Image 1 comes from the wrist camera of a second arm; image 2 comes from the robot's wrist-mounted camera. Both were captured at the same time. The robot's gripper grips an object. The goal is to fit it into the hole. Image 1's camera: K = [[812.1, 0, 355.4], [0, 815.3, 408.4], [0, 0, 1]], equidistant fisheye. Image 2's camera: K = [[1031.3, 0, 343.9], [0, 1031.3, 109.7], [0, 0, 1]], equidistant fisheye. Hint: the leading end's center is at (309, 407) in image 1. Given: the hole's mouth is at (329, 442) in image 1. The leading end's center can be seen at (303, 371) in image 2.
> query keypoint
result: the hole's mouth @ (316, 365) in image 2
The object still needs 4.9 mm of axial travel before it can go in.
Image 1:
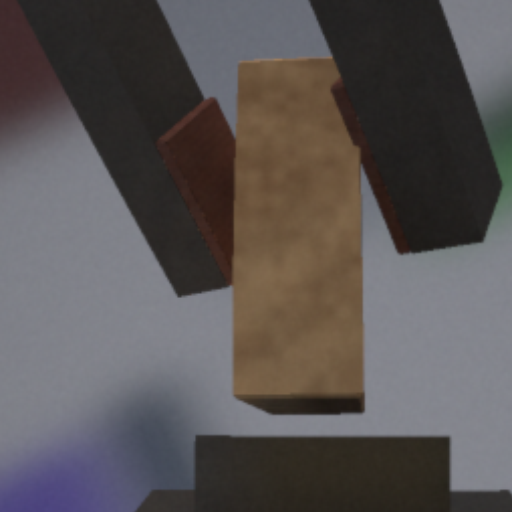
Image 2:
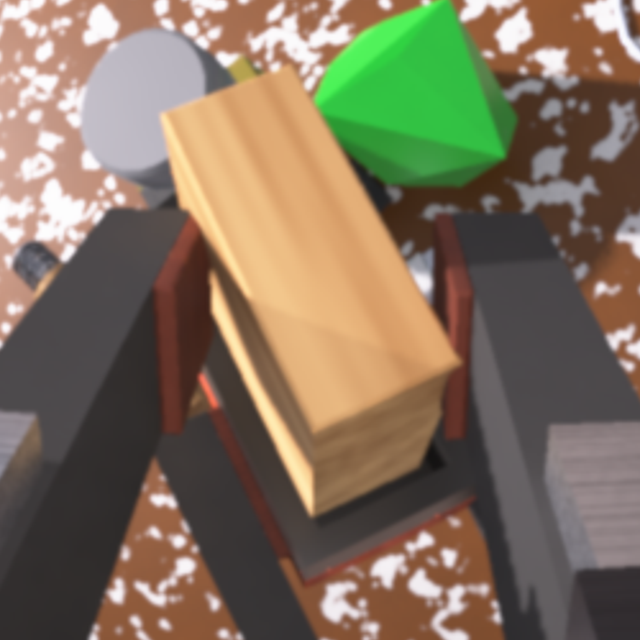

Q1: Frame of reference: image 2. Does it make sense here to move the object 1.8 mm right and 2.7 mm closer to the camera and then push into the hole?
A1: No. That move goes the wrong way. Shift the object 1.8 mm right and 2.7 mm farther from the camera. Then guide it straight in.
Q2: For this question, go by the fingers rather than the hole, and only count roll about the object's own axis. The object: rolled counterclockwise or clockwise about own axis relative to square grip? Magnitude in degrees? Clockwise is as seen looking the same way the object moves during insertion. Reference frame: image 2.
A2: 27 degrees counterclockwise
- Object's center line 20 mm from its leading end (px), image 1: (308, 270)
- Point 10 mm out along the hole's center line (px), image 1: (329, 373)
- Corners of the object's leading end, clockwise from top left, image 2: (201, 280), (294, 242), (413, 466), (313, 513)
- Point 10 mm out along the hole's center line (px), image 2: (317, 341)
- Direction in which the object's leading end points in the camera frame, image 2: [-0.03, 0.54, 0.84]
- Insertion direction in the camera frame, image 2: [-0.04, 0.55, 0.83]
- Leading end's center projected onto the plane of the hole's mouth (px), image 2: (303, 382)
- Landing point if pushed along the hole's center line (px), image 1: (308, 441)
